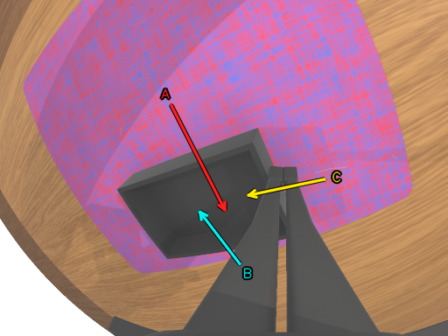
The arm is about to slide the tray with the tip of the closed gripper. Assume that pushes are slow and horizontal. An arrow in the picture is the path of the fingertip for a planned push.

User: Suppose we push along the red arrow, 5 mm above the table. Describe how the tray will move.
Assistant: It slides, and turns clockwise by about 30° (seen from above).
